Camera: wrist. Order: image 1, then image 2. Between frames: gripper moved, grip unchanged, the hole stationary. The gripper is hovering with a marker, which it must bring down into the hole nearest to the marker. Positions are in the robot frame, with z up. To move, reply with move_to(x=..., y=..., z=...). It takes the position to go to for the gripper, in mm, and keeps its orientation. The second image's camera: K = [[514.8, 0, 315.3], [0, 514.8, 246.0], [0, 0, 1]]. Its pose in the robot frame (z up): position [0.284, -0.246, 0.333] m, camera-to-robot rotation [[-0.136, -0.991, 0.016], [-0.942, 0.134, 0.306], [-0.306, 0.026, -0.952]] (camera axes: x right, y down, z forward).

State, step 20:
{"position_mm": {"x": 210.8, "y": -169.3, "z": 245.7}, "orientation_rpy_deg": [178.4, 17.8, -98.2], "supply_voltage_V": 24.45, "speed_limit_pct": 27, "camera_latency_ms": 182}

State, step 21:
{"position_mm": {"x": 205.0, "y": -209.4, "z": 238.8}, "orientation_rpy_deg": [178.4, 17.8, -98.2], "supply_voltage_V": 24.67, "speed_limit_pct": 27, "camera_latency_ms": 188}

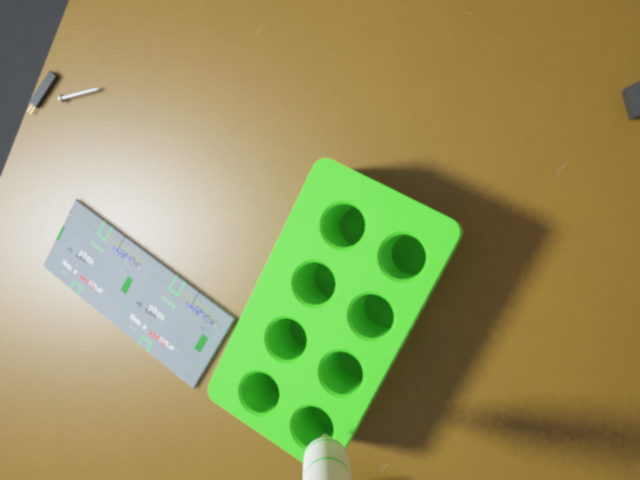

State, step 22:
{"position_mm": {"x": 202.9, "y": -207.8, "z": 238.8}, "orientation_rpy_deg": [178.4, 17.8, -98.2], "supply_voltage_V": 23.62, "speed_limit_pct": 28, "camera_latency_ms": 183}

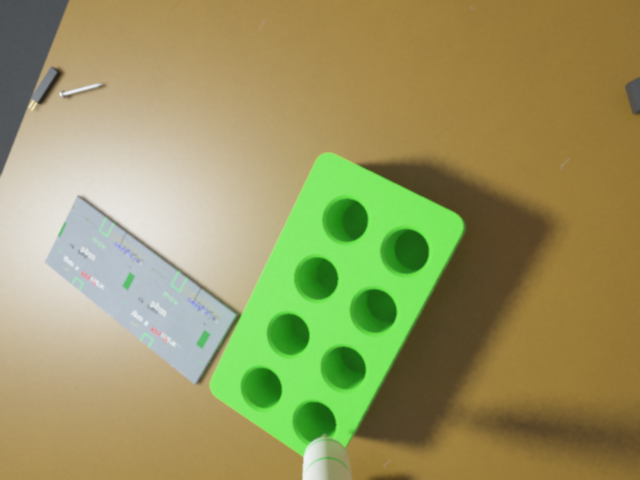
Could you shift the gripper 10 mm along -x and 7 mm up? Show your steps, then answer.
Now at {"x": 202.9, "y": -207.8, "z": 238.8}
Move by {"x": -10.0, "y": 0.0, "z": 7.0}
x: 202.9 - 10.0 = 192.9
y: -207.8 + 0.0 = -207.8
z: 238.8 + 7.0 = 245.8
Answer: move_to(x=192.9, y=-207.8, z=245.8)

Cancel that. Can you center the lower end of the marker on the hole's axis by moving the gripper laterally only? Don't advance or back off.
move_to(x=205.3, y=-200.6, z=238.8)

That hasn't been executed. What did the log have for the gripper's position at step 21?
{"x": 205.0, "y": -209.4, "z": 238.8}

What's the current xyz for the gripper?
{"x": 202.9, "y": -207.8, "z": 238.8}
